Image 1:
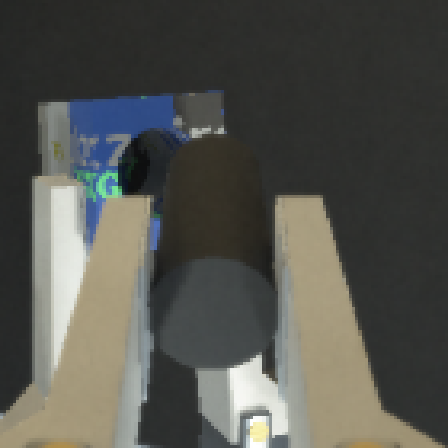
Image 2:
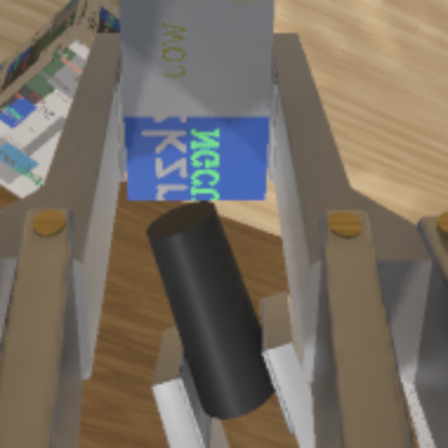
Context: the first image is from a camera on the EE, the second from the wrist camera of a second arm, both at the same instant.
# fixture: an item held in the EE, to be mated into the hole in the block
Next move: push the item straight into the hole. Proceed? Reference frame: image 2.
Not yet. Swing the item's tail end 19 deg left and 26 deg to the far side, pivoting on its leading end. Move the item 4.1 mm right. Then push it straight in.
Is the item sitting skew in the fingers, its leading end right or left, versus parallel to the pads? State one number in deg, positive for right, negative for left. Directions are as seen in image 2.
0
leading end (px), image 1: [214, 175]
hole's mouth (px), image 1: [161, 172]
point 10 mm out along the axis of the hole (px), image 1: [176, 175]
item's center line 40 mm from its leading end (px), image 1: [213, 305]
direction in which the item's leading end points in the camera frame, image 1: [-0.01, -0.32, 0.95]
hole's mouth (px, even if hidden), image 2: [197, 150]
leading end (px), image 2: [180, 218]
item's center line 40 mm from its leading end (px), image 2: [236, 379]
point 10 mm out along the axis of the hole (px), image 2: [197, 183]
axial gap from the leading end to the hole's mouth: 21.2 mm
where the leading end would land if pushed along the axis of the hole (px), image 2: [180, 149]
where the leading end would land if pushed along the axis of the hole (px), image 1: [180, 170]
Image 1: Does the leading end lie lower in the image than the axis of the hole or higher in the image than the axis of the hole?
higher
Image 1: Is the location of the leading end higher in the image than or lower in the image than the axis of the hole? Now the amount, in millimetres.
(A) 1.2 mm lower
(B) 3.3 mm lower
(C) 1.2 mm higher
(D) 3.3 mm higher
C
